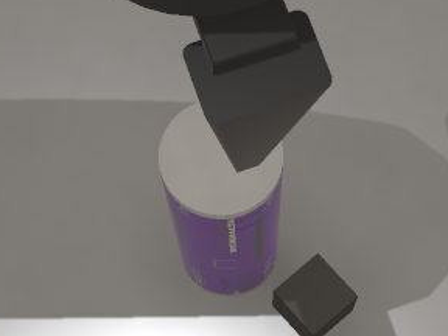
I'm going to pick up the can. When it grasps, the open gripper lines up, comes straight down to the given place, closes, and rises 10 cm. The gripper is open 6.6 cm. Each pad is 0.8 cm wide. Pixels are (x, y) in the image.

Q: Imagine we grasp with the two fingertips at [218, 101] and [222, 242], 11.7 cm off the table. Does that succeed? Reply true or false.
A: true
